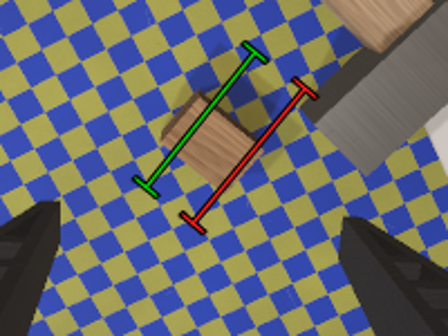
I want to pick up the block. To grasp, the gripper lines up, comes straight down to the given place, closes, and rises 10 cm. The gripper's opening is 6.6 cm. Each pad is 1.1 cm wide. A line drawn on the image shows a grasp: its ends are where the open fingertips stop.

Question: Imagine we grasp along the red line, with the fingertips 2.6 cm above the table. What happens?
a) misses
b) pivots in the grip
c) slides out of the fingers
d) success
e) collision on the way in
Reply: a
